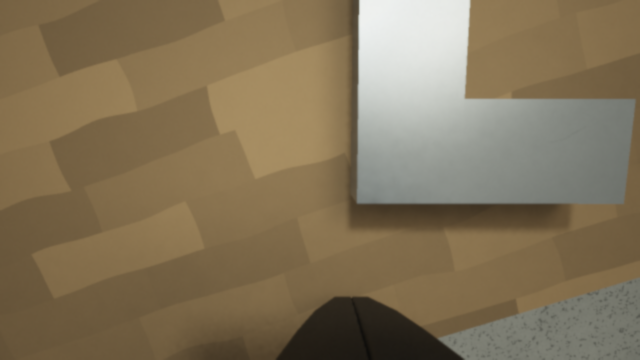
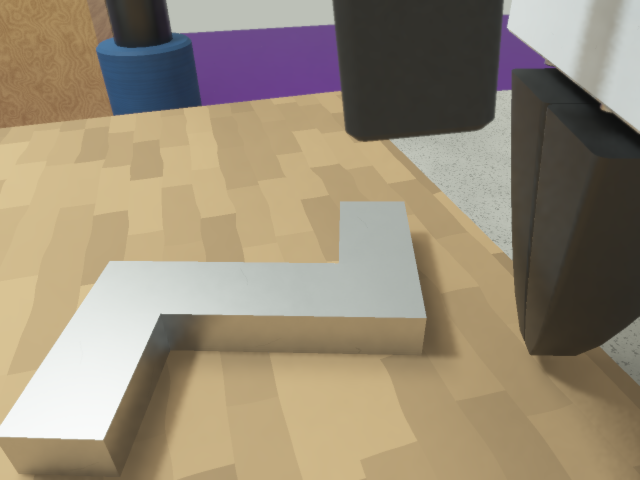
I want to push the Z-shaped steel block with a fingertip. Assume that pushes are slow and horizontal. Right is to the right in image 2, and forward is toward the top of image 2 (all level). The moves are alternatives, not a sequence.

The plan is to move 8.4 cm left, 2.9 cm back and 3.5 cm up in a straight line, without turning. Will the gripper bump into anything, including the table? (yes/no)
no

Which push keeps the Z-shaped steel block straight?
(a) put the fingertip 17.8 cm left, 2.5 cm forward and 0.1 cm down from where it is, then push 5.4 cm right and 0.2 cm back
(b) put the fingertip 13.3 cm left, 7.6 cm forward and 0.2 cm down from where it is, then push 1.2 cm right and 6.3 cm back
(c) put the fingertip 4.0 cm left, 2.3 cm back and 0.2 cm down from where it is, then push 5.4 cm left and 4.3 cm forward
(a)

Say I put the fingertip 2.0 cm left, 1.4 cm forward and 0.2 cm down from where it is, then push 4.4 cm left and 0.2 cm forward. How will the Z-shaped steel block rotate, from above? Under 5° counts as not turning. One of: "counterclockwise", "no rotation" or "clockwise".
no rotation

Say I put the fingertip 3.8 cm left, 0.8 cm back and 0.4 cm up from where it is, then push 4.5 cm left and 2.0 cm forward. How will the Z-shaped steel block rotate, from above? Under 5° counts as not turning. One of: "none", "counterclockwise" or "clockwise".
counterclockwise

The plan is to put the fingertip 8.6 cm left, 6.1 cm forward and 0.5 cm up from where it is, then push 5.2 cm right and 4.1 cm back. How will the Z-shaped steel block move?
It slides, and turns clockwise by about 30° (seen from above).

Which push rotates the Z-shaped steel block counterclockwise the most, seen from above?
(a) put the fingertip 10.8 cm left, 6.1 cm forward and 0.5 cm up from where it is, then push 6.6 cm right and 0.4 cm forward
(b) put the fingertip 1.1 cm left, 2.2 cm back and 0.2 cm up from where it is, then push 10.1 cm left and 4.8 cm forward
(b)

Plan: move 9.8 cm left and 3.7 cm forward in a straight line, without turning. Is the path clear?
No.

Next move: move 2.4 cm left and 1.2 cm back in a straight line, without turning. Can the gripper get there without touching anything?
Yes
